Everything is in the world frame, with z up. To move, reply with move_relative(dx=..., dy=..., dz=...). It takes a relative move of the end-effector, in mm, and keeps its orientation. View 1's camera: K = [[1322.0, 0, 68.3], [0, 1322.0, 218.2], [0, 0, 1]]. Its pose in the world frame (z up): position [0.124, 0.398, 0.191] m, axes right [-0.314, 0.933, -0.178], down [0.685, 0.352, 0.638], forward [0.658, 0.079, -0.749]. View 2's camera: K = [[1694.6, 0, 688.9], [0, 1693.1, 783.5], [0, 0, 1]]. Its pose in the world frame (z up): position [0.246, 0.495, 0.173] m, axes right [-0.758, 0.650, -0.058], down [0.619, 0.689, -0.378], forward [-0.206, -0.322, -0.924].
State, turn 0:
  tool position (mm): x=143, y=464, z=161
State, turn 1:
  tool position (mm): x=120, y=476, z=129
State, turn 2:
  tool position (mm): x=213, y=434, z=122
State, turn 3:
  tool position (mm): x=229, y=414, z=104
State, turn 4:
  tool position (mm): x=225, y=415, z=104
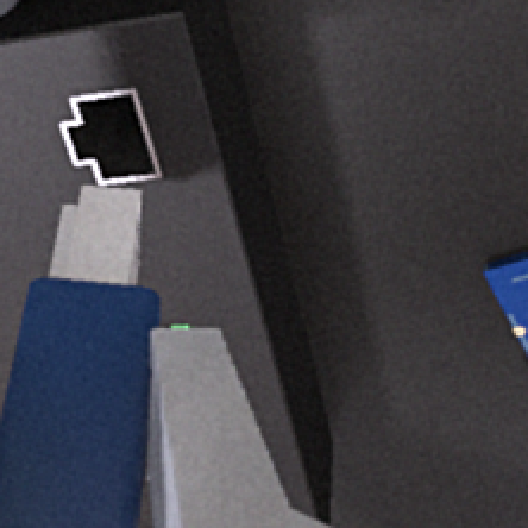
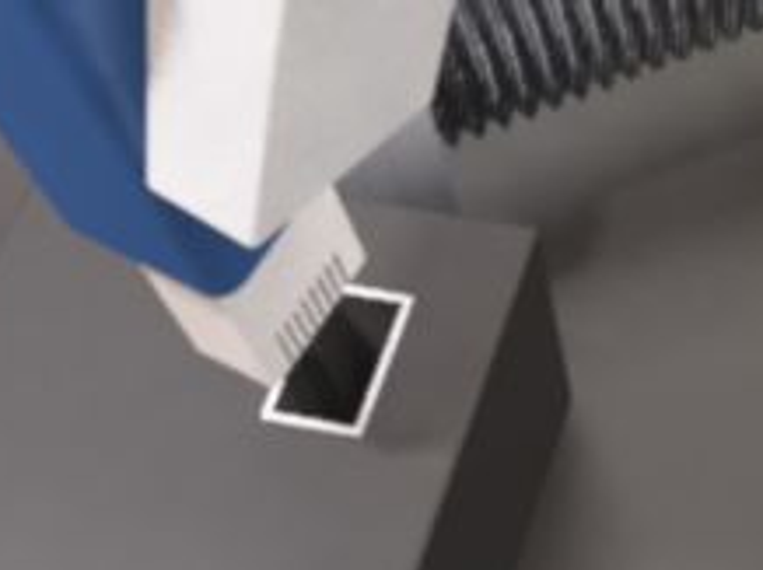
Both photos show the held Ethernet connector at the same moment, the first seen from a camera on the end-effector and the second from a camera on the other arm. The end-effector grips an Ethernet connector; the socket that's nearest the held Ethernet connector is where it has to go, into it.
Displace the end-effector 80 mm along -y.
move_relative(dx=0, dy=-80, dz=0)
